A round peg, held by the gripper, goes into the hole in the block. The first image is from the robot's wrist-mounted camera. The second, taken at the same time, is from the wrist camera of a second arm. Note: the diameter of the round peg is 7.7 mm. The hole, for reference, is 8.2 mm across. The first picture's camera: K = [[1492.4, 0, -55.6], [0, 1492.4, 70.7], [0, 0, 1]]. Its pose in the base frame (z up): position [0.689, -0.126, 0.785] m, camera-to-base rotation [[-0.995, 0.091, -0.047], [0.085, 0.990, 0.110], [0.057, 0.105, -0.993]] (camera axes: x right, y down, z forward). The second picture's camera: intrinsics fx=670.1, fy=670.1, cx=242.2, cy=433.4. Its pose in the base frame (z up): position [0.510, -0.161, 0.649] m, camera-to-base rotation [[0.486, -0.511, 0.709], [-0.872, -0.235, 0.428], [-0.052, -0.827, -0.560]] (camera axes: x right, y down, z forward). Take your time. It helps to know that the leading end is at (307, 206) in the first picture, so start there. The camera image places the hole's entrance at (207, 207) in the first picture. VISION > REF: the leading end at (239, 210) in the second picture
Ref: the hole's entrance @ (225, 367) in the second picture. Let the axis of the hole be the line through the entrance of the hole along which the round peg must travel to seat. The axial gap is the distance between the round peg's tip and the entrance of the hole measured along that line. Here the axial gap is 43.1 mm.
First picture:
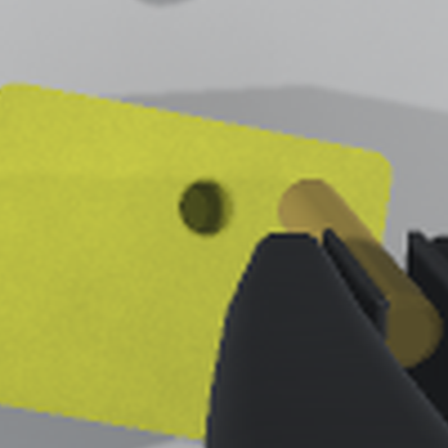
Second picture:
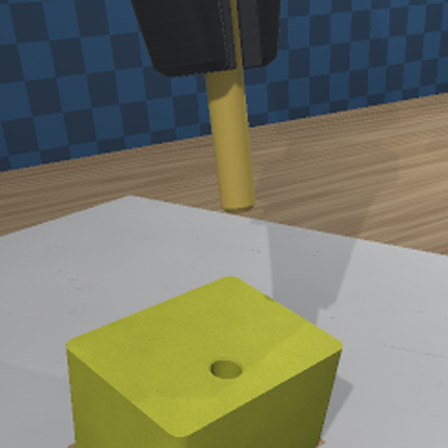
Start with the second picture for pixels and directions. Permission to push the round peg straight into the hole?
No. Tilt the round peg's rear end 13° right and 15° to the near side, pivoting on its leading end. Move the round peg 0.7 mm right. Then push it straight in.
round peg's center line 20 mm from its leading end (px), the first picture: (349, 262)
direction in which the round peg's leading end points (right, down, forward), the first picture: [0.01, -0.22, 0.98]
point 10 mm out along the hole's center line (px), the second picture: (229, 336)
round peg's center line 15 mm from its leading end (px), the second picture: (230, 135)
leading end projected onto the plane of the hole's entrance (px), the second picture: (223, 368)
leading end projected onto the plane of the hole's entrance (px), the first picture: (210, 211)
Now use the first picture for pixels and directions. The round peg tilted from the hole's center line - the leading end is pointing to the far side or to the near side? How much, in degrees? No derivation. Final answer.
7° to the far side
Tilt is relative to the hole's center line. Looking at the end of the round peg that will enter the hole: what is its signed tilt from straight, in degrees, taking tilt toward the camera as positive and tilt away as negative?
-7°
